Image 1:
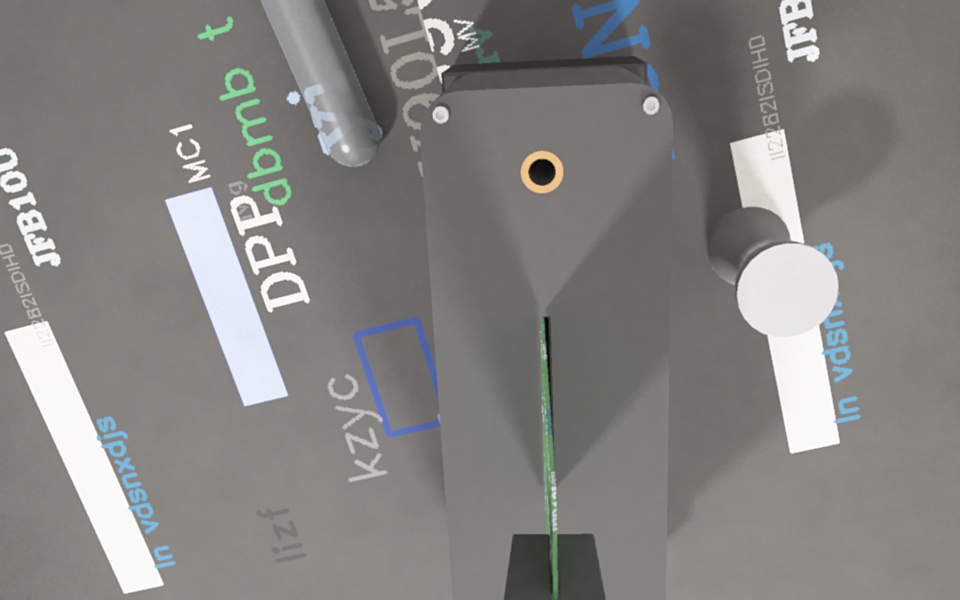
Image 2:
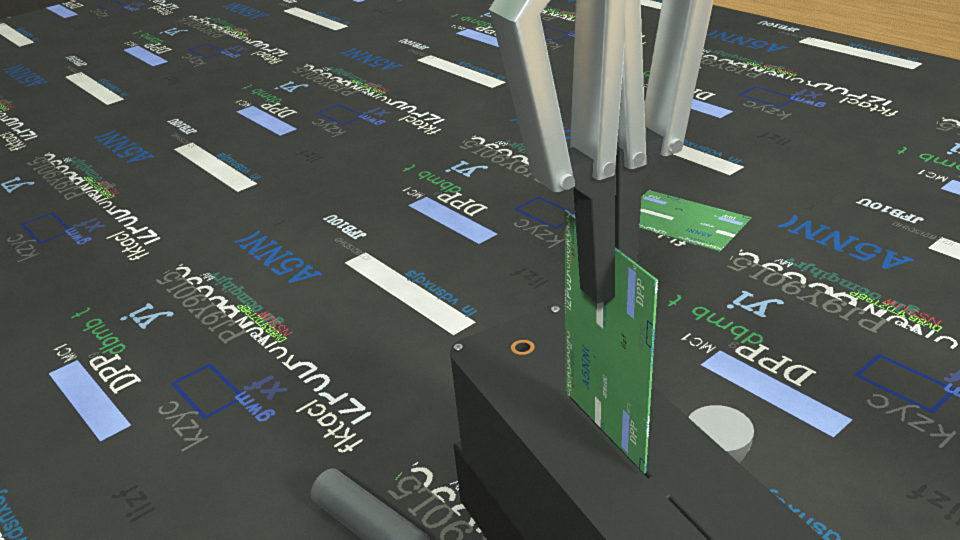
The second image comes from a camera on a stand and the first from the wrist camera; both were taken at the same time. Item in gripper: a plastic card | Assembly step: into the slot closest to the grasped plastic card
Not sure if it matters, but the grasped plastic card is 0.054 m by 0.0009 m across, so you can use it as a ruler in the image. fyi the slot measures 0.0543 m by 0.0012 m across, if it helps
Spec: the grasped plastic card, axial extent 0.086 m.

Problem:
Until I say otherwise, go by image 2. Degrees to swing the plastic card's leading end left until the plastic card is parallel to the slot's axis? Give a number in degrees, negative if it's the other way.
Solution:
-1
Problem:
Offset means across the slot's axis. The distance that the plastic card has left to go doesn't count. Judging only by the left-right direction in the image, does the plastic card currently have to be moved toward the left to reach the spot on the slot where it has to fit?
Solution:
No
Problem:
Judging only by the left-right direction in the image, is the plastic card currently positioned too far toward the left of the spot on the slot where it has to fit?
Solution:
Yes
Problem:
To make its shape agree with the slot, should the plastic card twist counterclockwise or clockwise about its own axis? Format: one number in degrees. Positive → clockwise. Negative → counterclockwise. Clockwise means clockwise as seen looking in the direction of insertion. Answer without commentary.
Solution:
0
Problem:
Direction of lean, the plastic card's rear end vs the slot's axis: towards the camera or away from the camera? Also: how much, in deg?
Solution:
1° away
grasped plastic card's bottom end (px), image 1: (544, 412)
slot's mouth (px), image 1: (549, 411)
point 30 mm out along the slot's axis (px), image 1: (550, 464)
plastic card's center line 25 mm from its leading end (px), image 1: (546, 457)
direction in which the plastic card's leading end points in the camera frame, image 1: [0.04, -0.31, 0.95]
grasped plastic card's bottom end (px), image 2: (603, 430)
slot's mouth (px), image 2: (607, 433)
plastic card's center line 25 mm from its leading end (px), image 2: (604, 380)
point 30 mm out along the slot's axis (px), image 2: (607, 375)
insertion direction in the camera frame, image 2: [0.08, 0.83, 0.55]
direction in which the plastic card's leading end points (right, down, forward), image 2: [0.05, 0.84, 0.54]
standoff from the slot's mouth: 0.002 m
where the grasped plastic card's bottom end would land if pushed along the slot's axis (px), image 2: (603, 434)
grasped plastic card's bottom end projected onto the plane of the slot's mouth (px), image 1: (544, 409)
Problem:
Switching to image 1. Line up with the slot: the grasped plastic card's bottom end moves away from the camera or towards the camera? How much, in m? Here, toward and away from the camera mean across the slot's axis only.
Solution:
0.000 m
